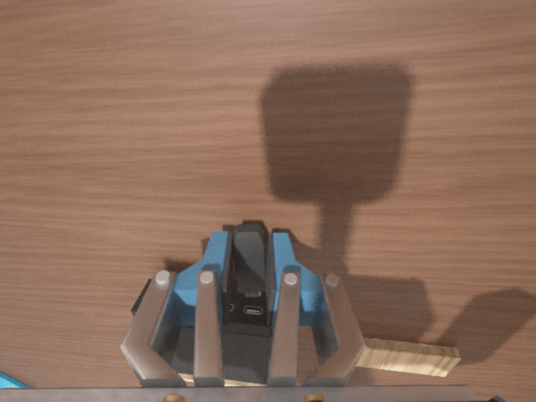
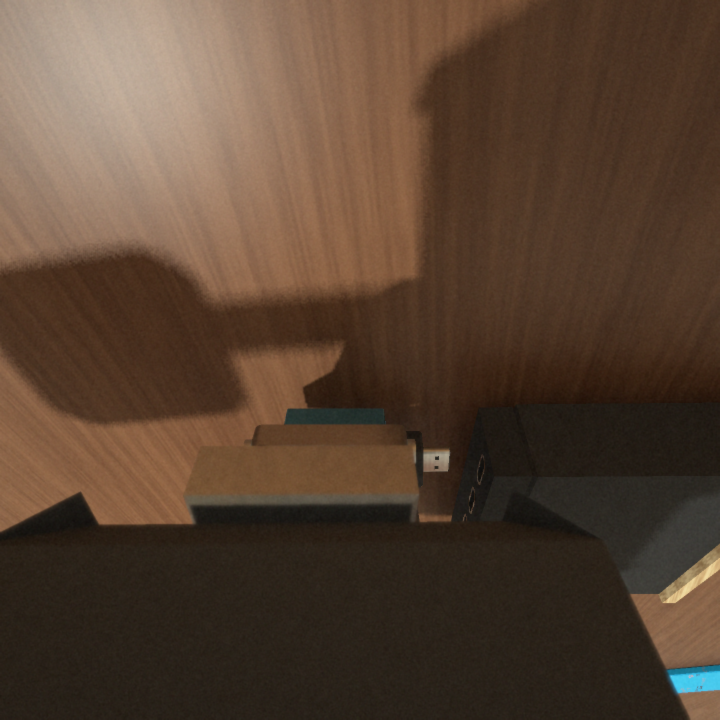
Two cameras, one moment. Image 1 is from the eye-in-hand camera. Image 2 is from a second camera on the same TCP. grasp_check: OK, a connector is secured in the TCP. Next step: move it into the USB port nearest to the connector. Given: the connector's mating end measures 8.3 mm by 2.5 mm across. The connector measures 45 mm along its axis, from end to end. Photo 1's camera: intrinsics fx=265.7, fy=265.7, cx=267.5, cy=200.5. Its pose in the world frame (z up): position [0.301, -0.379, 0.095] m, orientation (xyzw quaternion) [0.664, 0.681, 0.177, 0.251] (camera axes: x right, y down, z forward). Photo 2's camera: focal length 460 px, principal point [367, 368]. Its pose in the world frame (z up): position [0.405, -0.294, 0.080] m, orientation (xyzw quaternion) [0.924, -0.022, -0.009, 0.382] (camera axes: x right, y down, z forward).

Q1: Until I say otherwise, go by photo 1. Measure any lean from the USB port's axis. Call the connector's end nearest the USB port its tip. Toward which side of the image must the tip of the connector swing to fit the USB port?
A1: Left

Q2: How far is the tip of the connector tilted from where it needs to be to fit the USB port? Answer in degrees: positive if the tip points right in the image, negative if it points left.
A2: +2°

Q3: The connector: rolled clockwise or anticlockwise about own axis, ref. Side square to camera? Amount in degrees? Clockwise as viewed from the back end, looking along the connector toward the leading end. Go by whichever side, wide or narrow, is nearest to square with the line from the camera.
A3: 5° clockwise

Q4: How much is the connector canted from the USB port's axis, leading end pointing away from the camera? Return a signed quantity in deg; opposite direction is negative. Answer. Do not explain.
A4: -2

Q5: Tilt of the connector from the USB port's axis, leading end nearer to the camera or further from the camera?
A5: Nearer

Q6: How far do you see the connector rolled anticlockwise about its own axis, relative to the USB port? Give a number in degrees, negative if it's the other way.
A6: 8

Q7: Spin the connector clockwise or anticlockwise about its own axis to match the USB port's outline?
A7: Clockwise

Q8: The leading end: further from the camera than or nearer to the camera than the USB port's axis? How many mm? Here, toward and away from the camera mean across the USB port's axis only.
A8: 3.8 mm further

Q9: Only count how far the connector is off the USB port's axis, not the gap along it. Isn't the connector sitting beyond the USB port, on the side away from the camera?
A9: Yes
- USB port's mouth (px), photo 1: [253, 310]
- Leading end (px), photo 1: [253, 295]
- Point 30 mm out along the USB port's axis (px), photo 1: [252, 272]
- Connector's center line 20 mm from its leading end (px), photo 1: [250, 268]
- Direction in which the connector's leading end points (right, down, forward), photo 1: [0.02, 0.83, 0.55]
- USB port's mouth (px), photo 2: [480, 469]
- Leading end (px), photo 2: [449, 458]
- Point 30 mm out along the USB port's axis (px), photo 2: [362, 470]
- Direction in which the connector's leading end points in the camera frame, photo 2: [1.00, -0.02, -0.06]
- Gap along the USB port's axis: 7.5 mm
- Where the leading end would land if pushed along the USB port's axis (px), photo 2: [478, 458]
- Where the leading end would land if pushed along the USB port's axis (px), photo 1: [253, 303]

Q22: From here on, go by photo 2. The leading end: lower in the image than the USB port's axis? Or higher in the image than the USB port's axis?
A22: Higher
